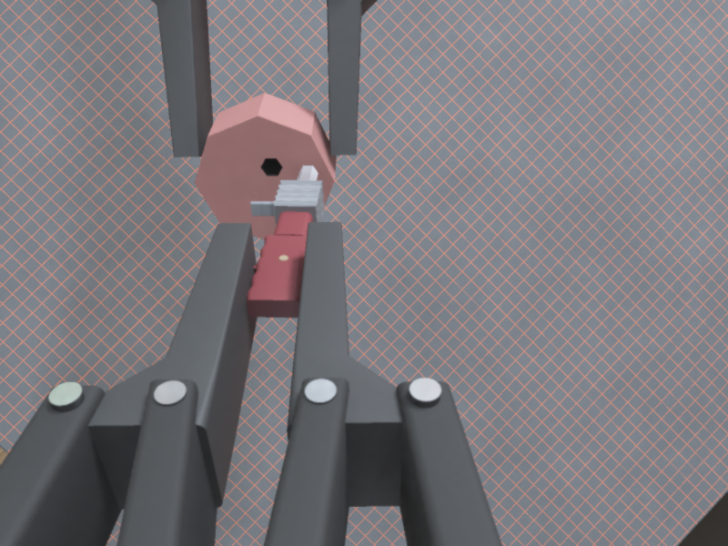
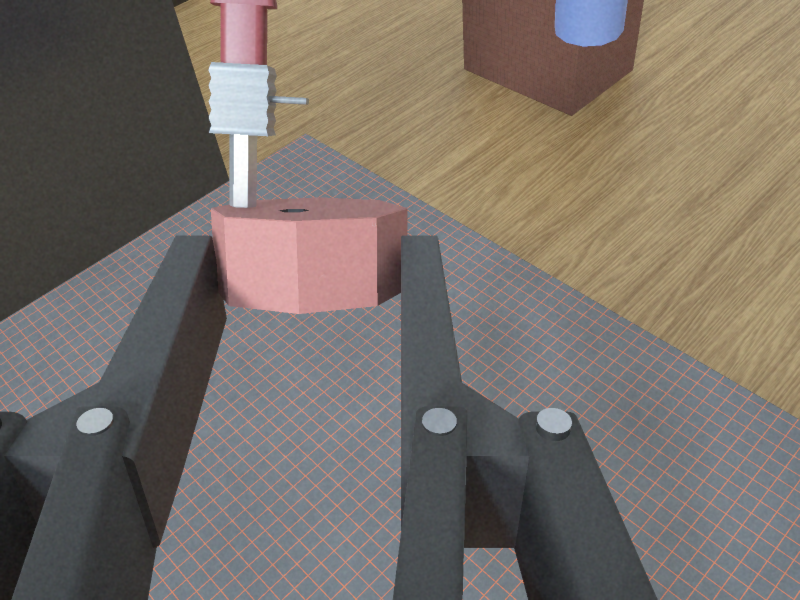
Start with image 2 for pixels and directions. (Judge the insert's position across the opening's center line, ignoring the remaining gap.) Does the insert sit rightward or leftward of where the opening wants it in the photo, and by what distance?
Leftward, 9.3 mm
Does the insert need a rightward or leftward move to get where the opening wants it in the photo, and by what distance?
Rightward, 9.3 mm
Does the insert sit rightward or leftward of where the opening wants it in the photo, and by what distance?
Leftward, 9.3 mm
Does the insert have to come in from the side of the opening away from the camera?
Yes
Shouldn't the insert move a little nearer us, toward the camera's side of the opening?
Yes
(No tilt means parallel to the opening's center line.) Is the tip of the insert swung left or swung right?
It's swung left.
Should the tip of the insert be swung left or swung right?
It should be swung right.
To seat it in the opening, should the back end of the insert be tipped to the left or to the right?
left
